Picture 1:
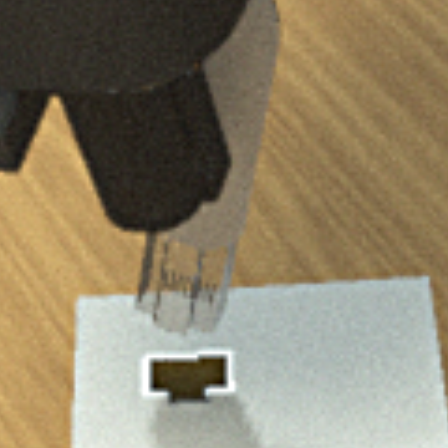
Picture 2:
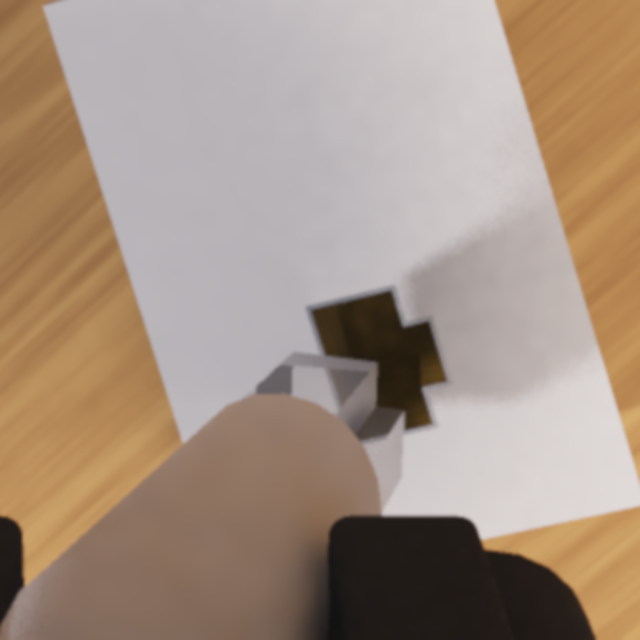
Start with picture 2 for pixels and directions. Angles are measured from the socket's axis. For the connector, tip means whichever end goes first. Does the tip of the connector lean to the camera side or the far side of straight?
It leans to the far side, by 9.7°.

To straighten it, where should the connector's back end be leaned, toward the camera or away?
It should be leaned away from the camera.

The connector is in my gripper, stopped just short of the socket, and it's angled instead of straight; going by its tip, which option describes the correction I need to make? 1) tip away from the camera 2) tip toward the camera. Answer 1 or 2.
2

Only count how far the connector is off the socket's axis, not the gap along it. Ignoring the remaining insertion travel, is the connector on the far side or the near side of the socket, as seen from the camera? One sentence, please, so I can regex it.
It is on the far side.

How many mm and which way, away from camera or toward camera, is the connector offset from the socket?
1.4 mm away from the camera.

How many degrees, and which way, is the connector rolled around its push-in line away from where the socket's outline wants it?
18.0° clockwise.

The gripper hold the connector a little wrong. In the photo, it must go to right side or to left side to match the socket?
Right side

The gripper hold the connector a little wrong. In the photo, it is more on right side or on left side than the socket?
Left side

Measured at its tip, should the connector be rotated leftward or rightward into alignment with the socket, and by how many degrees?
Leftward, 11.2°
